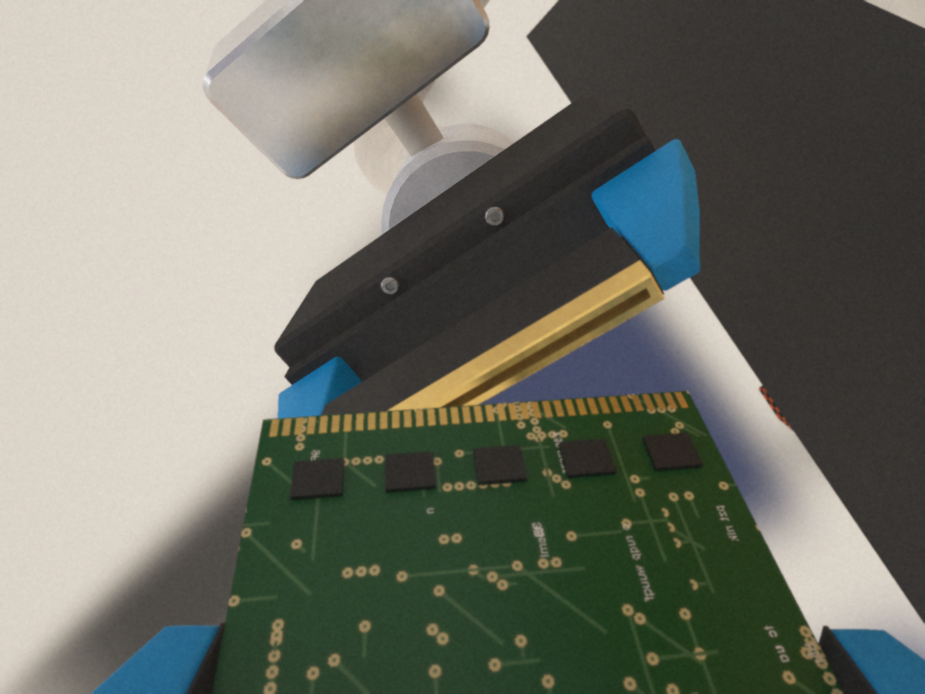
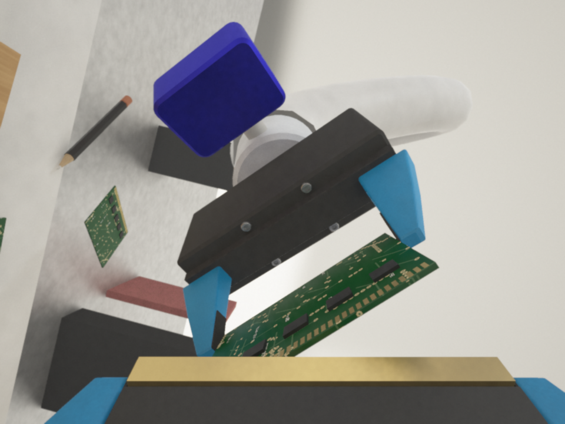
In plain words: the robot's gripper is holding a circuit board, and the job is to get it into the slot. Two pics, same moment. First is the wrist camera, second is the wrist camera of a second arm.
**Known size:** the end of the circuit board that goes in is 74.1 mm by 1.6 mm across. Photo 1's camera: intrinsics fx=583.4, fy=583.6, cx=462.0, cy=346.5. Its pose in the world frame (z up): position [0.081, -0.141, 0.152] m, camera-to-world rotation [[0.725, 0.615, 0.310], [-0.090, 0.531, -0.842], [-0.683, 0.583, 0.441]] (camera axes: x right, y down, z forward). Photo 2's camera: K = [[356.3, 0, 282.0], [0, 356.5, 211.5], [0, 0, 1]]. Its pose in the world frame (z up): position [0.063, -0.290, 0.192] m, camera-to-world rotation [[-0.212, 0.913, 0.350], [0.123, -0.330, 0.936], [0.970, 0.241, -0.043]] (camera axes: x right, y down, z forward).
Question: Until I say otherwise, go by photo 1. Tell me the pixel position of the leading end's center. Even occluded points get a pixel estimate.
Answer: (481, 406)
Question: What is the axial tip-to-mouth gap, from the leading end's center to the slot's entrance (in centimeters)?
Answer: 0.52
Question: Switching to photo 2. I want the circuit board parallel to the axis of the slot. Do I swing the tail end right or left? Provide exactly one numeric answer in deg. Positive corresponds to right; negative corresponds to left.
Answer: -2
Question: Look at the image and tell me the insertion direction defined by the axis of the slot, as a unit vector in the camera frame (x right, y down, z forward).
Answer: [0.00, 0.36, -0.93]
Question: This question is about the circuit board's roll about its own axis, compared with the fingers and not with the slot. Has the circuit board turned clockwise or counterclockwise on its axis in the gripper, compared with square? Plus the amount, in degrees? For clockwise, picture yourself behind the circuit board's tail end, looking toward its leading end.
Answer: 1 degree clockwise
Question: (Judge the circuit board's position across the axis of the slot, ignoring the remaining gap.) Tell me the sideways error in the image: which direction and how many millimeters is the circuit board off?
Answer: Left, 3.4 mm
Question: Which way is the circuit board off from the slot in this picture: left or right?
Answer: left
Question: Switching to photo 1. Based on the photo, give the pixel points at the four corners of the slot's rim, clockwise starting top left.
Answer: (311, 481), (639, 291), (645, 300), (318, 488)
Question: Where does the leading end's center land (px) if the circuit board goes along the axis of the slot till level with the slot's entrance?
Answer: (481, 391)
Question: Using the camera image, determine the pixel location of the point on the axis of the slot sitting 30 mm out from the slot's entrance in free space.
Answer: (464, 514)
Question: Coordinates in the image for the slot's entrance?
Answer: (464, 398)
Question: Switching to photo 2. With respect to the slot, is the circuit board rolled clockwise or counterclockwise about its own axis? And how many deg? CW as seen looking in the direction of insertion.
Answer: 34 degrees clockwise
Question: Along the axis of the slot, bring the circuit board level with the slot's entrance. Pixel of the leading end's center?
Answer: (302, 366)
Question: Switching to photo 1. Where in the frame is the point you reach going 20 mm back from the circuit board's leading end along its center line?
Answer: (498, 508)
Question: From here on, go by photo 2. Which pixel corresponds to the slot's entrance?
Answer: (317, 365)
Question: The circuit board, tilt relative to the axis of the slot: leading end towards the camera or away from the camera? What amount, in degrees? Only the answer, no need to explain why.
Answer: 17 degrees towards
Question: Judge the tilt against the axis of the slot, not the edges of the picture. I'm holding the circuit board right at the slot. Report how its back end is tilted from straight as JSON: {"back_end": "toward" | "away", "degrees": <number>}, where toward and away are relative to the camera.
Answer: {"back_end": "away", "degrees": 17}
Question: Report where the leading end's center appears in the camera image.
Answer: (300, 349)
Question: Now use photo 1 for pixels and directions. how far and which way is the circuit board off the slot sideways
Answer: 3.1 mm right
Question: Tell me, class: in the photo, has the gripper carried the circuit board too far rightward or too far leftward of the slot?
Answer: It has carried it too far rightward.
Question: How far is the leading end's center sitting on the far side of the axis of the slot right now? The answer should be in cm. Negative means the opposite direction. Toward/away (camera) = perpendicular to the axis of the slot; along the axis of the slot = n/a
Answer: -0.16
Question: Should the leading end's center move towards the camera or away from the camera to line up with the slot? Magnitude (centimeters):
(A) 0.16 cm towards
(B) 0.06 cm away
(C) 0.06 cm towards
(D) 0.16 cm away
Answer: D
